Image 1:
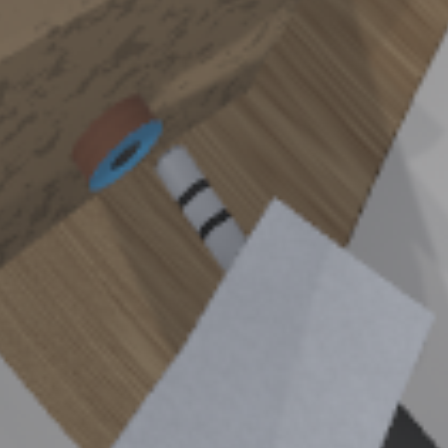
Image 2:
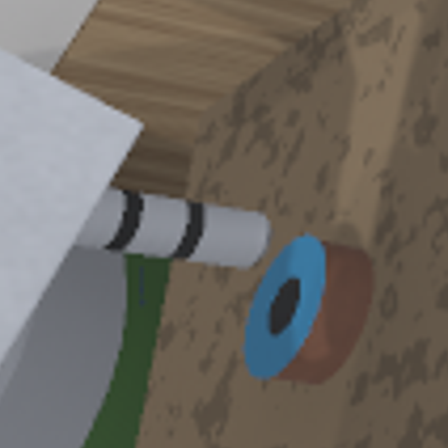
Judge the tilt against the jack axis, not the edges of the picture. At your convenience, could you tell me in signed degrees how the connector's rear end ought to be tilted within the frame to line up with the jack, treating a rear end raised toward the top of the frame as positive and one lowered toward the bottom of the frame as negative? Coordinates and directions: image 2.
+3°
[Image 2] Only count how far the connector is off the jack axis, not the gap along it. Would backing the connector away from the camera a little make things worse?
Yes
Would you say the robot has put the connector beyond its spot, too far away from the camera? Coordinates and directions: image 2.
Yes
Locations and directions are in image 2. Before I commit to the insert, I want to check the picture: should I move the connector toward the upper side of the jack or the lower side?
Move it toward the lower side in the picture.
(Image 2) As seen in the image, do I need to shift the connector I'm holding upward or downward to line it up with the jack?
downward
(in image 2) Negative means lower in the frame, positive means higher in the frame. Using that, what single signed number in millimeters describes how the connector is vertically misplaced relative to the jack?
+3.5 mm
